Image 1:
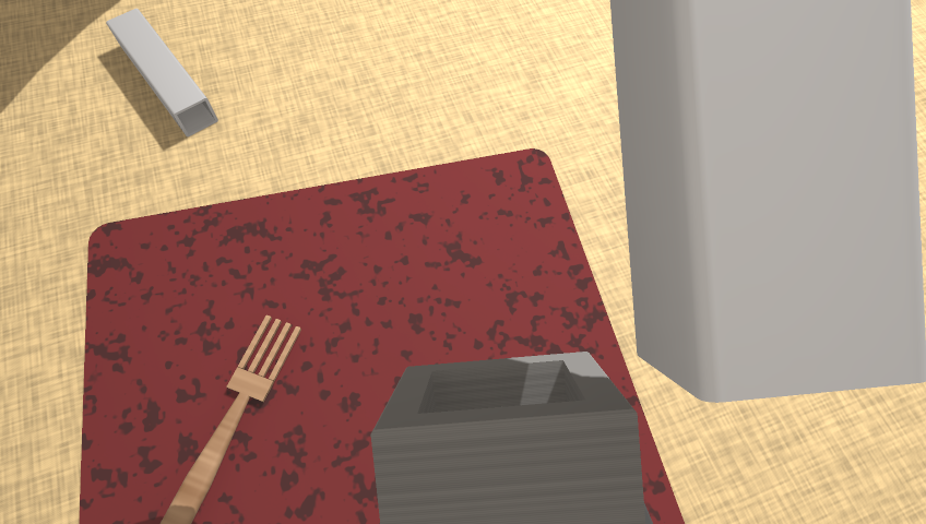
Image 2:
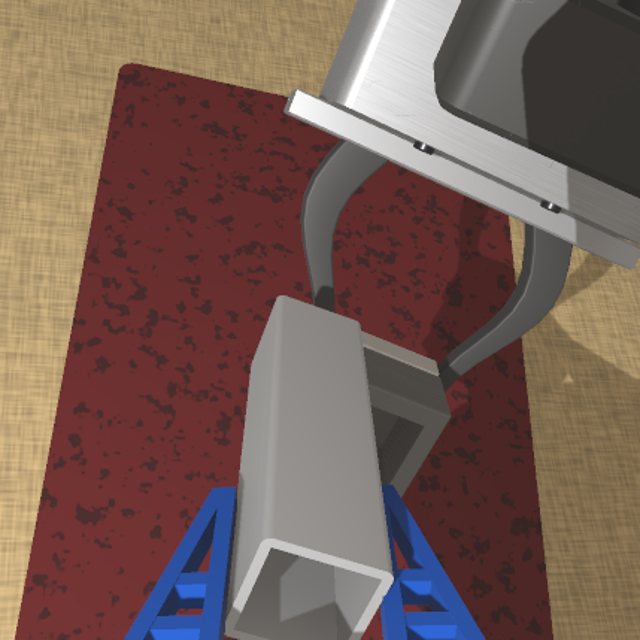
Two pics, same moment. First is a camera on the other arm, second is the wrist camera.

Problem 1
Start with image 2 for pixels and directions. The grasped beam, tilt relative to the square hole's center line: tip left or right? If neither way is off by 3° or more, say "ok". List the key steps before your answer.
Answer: Tip at (305, 346)
50 mm back along its center line: (305, 469)
If it were straight, that would be at (305, 469)
The difference has a component of 0.0 px left
At about 5.56 px/mm, that's 0.0 / 5.56 = 0.0 mm
Its rear end leans asin(0.0 / 50) = 0° that way
So: ok
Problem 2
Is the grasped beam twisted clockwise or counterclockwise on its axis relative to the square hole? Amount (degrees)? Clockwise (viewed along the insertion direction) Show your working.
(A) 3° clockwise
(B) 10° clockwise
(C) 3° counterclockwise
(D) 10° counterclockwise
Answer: Across its tip, its midline runs from (263, 332) to (345, 360)
Matched to the square hole, that would run from (264, 330) to (344, 362)
So it's rolled about 3° counterclockwise
So: C
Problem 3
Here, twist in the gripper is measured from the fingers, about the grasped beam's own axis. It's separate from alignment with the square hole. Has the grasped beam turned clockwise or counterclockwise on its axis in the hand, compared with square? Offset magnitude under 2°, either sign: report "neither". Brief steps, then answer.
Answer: Across its tip, its midline runs from (263, 332) to (345, 360)
Square in the fingers, that would run from (261, 347) to (348, 345)
So it's rolled about 22° clockwise
So: clockwise
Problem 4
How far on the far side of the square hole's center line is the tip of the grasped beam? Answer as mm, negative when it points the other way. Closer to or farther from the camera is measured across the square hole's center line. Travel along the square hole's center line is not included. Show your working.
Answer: Image 2: tip at (305, 346), square hole at (368, 444)
Image 1: tip at (760, 364), square hole at (499, 383)
Let g be the gap along the axis, d the offset away from image 2's camera, and s the offset to the right in image 2
s ≈ -13.6 mm
In image 2 it looks -23.9 mm out along the axis: 0.54 g + 0.84 d + 0.05 s = -23.9
In image 1 it looks -0.3 mm out along the axis: 0.96 g + 0.24 d - 0.13 s = -0.3
Solving: g = 5.7 mm, d = -31.3 mm
So: -31.3
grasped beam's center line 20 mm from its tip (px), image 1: (748, 169)
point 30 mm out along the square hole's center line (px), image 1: (479, 170)
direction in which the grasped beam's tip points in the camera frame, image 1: [0.09, 0.99, 0.06]
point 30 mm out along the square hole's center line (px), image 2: (377, 516)
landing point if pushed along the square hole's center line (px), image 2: (304, 335)
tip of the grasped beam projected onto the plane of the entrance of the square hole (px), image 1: (763, 418)
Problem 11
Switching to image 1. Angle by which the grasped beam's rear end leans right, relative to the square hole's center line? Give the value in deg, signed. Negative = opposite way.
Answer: 0
